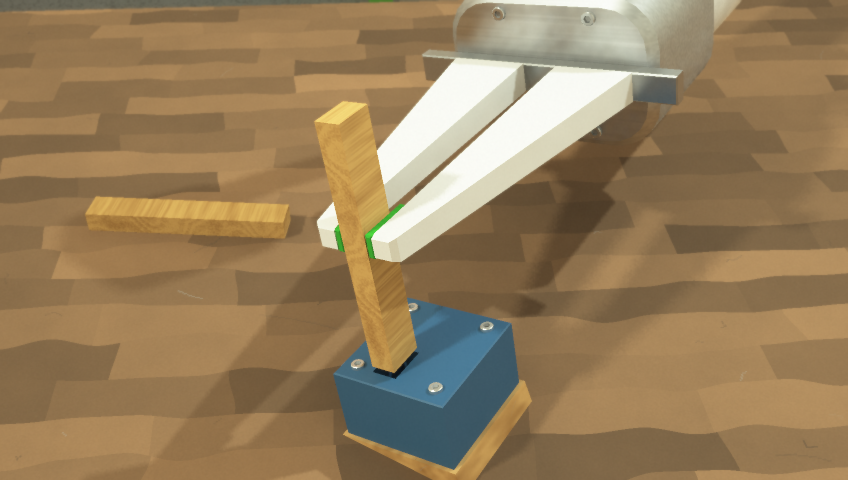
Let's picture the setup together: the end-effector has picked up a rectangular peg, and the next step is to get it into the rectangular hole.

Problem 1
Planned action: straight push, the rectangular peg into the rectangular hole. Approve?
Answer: Yes. It's lined up and straight, so slide it straight in.
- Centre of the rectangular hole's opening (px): (395, 362)
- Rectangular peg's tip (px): (394, 357)
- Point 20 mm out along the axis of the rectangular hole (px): (384, 308)
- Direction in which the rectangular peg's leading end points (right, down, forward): [0.16, 0.85, 0.51]
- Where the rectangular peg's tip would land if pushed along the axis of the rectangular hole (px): (396, 362)
